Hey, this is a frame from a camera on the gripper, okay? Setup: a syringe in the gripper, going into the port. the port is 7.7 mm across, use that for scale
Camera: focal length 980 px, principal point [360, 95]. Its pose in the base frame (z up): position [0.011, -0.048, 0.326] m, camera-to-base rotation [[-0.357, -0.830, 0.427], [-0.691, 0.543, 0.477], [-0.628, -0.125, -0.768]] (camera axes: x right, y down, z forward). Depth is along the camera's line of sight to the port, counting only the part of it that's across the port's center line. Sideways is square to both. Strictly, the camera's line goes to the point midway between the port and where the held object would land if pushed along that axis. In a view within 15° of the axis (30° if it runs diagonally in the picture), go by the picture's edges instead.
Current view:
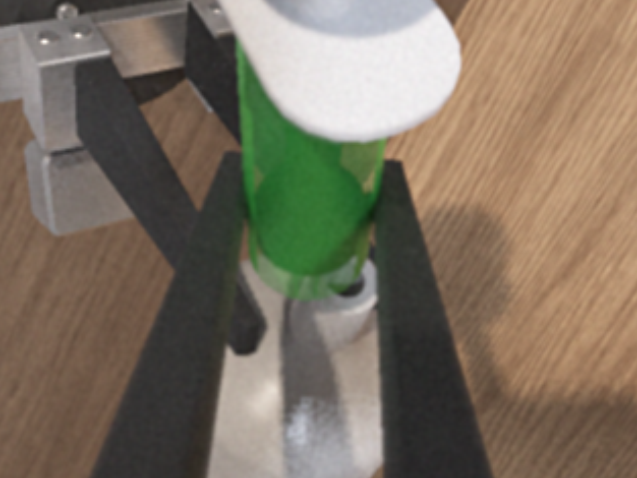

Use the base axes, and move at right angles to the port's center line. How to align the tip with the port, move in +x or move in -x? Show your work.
Move right ≈ 5.3 mm, along [-0.71, -0.40, -0.57]
Move away from the camera ≈ 6.5 mm, along [0.69, -0.27, -0.67]
x: 5.3 × -0.71 + 6.5 × 0.69 = 0.7 mm
So: +x

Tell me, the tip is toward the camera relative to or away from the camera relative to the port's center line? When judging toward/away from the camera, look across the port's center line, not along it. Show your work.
Tip at [305, 292], port at [345, 279]
Gap along the axis ≈ 0.5 mm
Pushed straight in, it lands at [305, 293]
Its miss has a component of 31.0 px toward the camera
Scale that way ≈ 4.76 px/mm
Offset = 31.0 / 4.76 = 6.5 mm
So: toward

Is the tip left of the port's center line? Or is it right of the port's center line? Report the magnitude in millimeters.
5.3 mm left

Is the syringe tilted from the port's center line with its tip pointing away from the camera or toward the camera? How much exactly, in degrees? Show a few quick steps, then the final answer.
Tip at [305, 292]
50 mm back along its center line: [314, 137]
If it were straight, that would be at [386, 120]
The difference has a component of 41.4 px toward the camera
At about 5.43 px/mm, that's 41.4 / 5.43 = 7.6 mm
Its rear end leans asin(7.6 / 50) = 9° that way, so its tip points away from the camera
So: 9° away

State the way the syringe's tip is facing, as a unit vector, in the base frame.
[-0.12, 0.75, -0.65]

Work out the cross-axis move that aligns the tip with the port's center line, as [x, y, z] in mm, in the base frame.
[0.7, -3.9, -7.4]

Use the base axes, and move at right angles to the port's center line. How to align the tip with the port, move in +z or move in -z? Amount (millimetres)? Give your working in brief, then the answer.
Move right ≈ 5.3 mm, along [-0.71, -0.40, -0.57]
Move away from the camera ≈ 6.5 mm, along [0.69, -0.27, -0.67]
z: 5.3 × -0.57 + 6.5 × -0.67 = -7.4 mm
So: 7.4 mm -z
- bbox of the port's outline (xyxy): [325, 260, 365, 298]
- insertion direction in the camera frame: [-0.27, 0.63, 0.73]
